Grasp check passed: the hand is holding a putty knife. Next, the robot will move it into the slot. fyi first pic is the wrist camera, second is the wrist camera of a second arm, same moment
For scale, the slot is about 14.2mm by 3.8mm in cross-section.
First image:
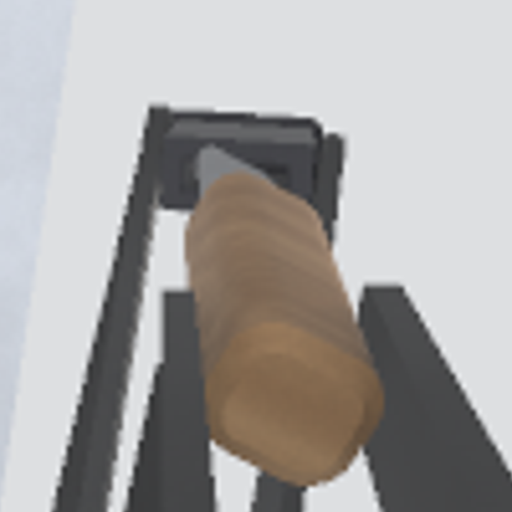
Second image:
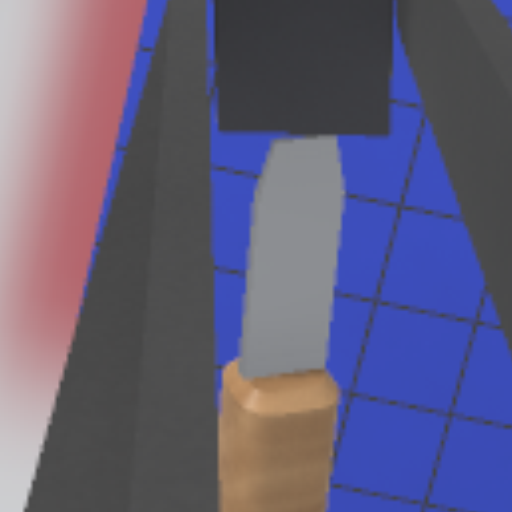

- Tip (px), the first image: [236, 162]
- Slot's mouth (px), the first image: [236, 177]
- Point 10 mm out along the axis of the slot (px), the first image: [233, 187]
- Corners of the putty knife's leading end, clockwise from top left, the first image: [210, 145], [265, 174], [261, 179], [207, 150]
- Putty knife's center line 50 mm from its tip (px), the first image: [260, 269]
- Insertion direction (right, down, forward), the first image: [0.13, -0.21, 0.97]
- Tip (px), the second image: [304, 137]
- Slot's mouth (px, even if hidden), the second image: [304, 112]
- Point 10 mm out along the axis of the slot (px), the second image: [304, 180]
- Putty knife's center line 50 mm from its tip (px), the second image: [272, 466]
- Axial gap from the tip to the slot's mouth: 5.3 mm
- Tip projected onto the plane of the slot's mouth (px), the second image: [304, 101]
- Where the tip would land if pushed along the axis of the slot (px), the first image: [237, 157]
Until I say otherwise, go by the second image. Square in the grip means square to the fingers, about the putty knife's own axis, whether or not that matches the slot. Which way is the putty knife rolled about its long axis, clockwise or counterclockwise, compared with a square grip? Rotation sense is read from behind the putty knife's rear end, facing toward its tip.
Clockwise
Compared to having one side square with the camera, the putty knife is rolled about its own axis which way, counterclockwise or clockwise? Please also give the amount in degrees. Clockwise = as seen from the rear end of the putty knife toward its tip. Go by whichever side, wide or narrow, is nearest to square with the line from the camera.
Clockwise, 27°
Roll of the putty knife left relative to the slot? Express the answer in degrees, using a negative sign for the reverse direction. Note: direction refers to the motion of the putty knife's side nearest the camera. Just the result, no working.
-25
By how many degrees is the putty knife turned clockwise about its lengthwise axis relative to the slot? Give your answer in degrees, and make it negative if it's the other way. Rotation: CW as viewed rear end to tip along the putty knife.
25
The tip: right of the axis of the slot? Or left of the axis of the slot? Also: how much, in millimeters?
Right, 0.1 mm
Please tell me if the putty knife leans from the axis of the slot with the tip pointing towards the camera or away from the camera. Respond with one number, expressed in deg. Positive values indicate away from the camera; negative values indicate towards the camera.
6
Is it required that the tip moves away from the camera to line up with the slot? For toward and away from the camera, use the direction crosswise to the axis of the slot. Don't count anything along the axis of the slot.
No
